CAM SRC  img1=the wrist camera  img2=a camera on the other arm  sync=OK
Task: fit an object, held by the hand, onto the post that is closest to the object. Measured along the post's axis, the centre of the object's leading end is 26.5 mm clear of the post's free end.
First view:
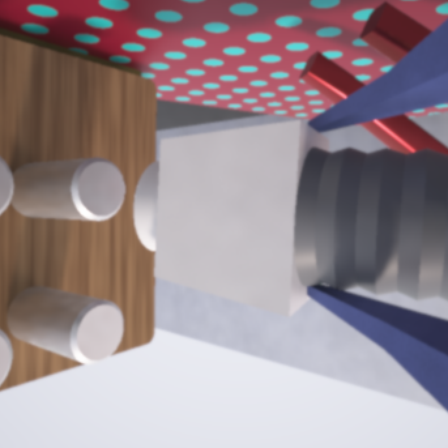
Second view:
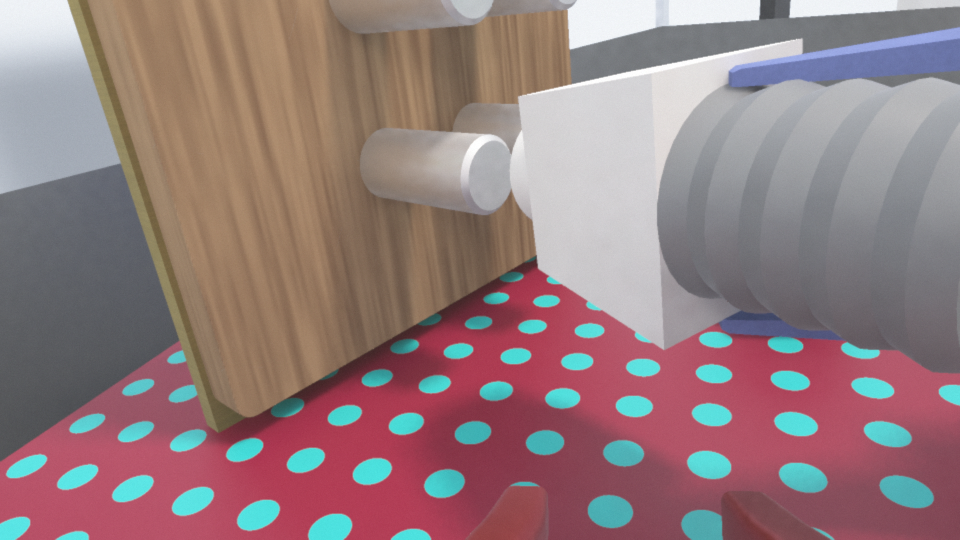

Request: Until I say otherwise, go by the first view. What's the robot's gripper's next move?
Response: Swing the object's back end 3 deg up in the image and 15 deg closer to the camera, pivoting on its leading end. Shift the object 6.0 mm up in the image and 3.7 mm closer to the camera. Then push it straight on.
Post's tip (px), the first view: (102, 189)
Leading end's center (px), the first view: (159, 205)
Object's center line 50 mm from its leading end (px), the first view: (302, 215)
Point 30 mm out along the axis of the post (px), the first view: (158, 188)
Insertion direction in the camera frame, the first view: [-0.80, -0.01, 0.60]
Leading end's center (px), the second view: (558, 166)
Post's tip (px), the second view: (492, 175)
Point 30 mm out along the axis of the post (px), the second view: (578, 186)
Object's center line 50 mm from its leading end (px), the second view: (720, 191)
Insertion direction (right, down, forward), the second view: [-0.75, -0.18, 0.64]
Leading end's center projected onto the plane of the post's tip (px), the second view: (481, 159)
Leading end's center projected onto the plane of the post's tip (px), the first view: (110, 205)
